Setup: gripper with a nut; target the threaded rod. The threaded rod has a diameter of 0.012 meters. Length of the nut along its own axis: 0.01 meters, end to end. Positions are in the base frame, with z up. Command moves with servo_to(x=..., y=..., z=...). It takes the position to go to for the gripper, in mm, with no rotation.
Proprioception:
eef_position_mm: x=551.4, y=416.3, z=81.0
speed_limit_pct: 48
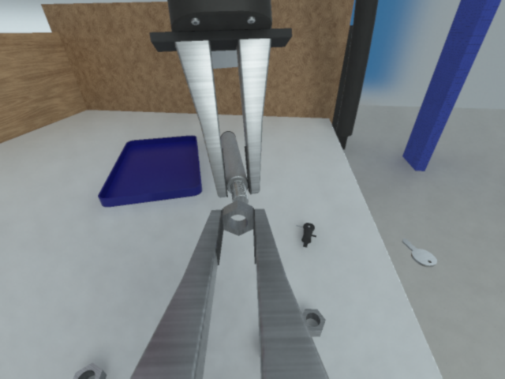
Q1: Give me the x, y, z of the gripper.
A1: x=551.4, y=416.3, z=81.0
